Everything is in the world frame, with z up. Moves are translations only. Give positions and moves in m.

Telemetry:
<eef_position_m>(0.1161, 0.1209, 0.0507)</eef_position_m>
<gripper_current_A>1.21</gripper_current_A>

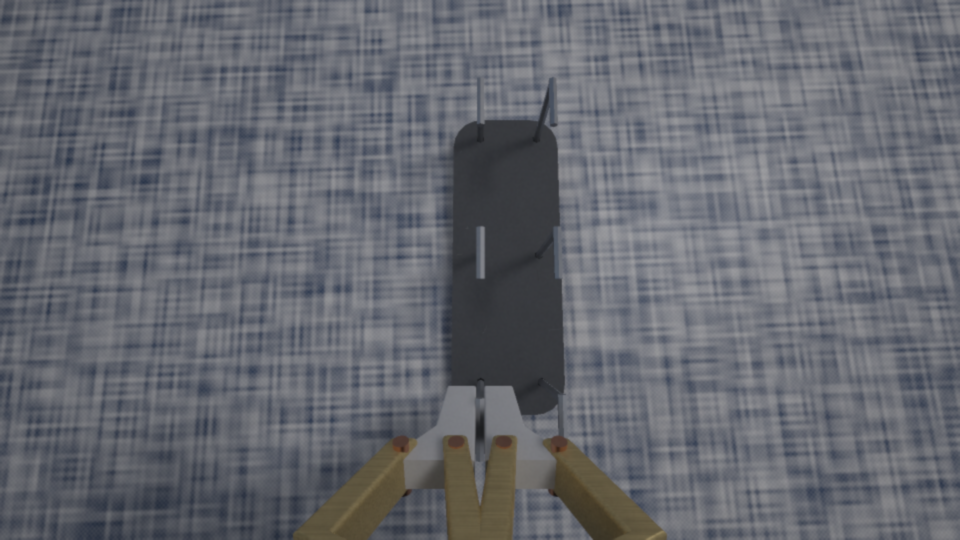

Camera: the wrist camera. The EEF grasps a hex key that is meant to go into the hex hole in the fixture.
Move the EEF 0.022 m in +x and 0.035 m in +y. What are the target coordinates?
(0.1381, 0.1559, 0.0507)
